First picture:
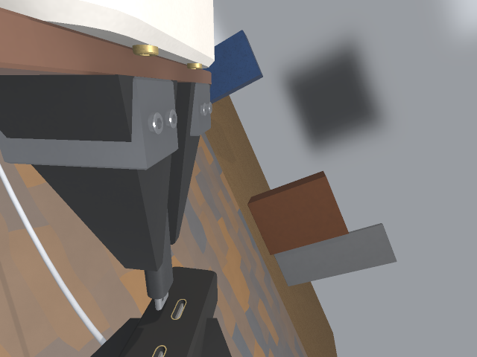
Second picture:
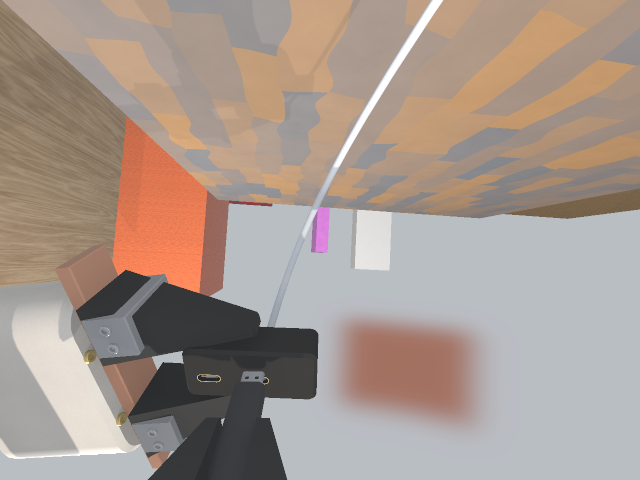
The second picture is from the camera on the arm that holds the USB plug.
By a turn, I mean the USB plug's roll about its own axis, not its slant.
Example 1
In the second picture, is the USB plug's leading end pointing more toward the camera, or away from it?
away
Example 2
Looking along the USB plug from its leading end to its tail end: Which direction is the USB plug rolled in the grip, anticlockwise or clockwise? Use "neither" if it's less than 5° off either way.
neither
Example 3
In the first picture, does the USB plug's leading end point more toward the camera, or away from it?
away
